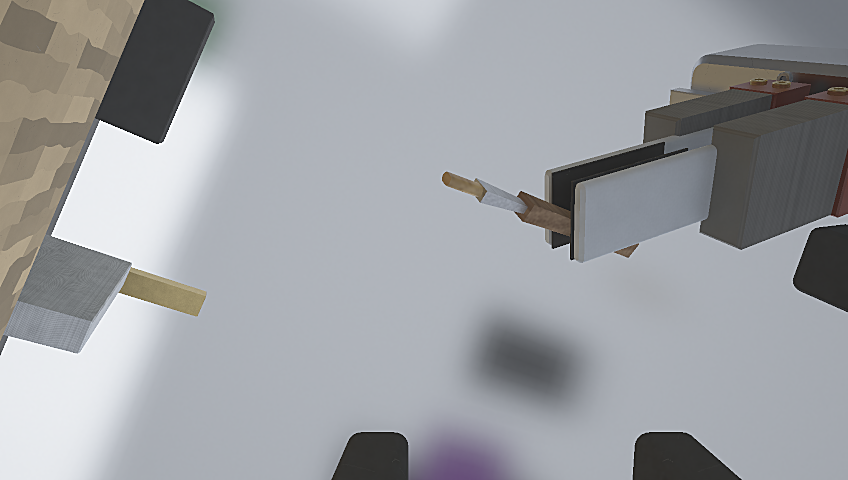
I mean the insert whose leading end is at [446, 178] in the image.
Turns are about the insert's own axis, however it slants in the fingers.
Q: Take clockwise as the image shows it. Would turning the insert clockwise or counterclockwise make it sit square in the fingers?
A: Counterclockwise
